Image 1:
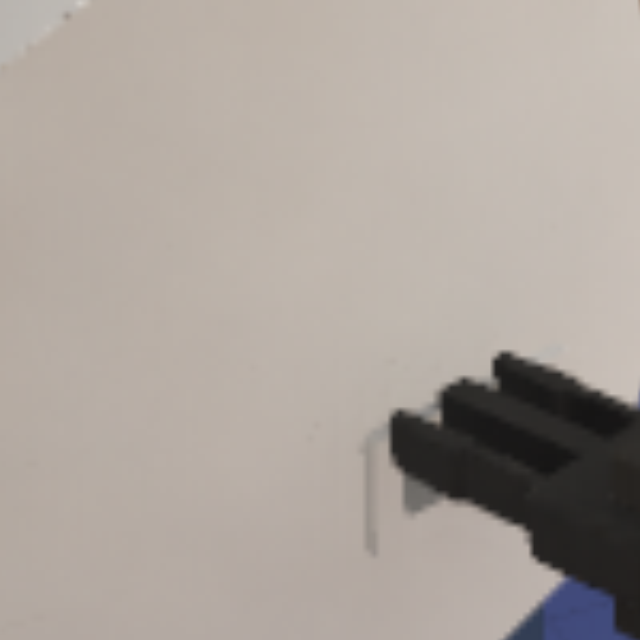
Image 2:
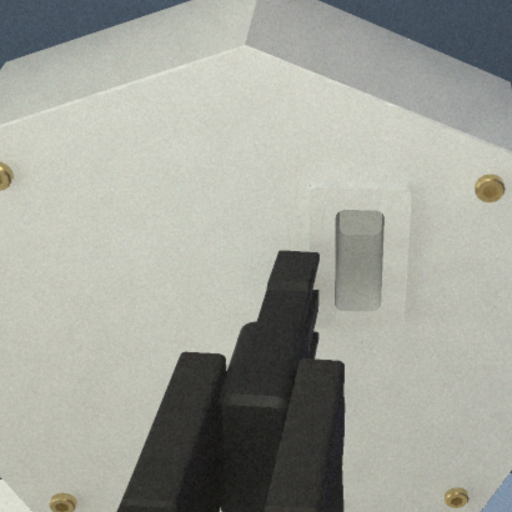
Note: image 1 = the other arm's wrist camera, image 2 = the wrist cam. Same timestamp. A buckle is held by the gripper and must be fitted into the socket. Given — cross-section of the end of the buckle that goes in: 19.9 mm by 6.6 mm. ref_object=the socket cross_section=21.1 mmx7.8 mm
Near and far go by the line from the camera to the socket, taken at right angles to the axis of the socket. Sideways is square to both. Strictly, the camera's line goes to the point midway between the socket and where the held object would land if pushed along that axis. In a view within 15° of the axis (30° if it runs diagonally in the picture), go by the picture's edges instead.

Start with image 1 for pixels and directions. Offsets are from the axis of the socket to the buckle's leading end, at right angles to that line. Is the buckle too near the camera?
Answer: Yes
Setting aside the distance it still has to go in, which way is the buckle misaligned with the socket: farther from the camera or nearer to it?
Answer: Nearer
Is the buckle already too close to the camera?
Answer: Yes
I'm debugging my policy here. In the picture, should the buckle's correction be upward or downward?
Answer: Downward
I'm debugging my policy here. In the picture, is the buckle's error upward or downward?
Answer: Upward
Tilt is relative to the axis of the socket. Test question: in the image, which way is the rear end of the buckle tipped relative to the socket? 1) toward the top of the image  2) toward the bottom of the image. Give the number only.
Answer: 1
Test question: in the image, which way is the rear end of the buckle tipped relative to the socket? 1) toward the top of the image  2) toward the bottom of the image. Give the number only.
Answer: 1
